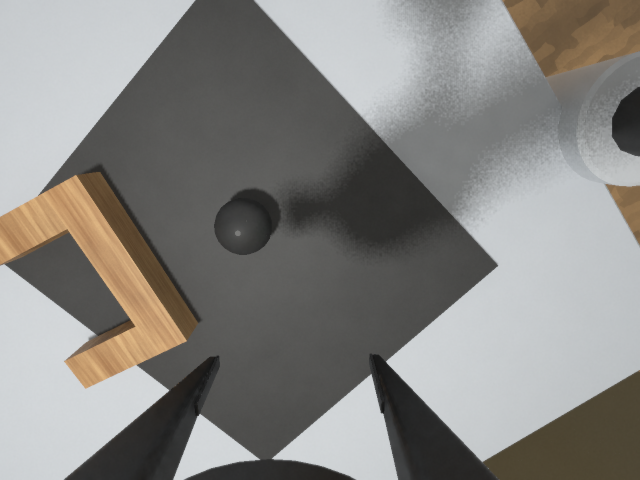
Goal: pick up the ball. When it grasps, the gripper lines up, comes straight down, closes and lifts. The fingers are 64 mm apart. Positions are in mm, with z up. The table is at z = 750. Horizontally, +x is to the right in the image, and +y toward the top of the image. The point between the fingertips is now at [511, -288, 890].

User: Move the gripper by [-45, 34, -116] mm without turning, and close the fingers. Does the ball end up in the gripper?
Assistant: Yes
